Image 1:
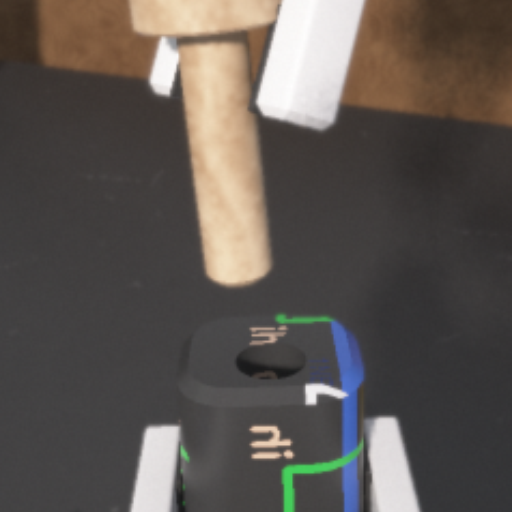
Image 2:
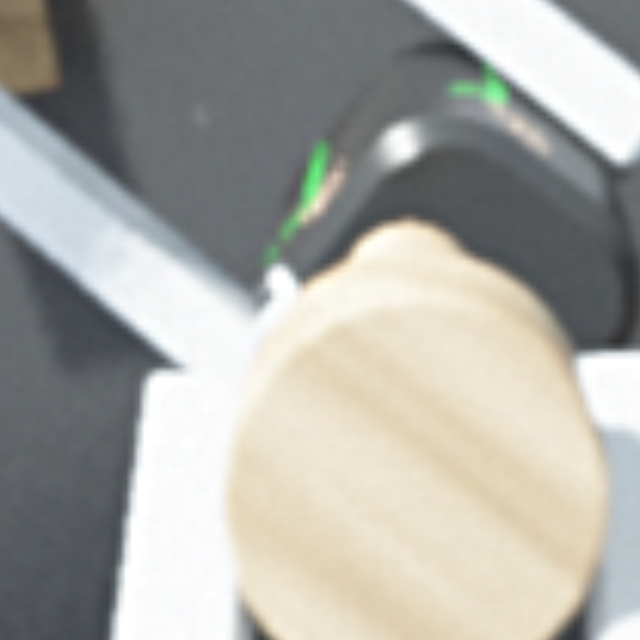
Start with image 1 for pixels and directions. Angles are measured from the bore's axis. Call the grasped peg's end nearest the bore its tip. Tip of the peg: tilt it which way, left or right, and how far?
4° to the left

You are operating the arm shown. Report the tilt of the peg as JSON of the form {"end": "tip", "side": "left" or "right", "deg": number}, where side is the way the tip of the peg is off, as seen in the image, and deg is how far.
{"end": "tip", "side": "right", "deg": 4}

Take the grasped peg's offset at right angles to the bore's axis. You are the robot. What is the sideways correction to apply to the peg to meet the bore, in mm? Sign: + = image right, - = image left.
+4.1 mm

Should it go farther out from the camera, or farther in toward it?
Farther out from the camera, 2.8 mm.

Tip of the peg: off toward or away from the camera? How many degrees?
Away, 2°

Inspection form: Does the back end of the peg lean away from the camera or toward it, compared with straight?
The back end leans 2° toward the camera.

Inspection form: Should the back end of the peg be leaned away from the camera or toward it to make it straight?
The back end should be leaned 2° away from the camera.
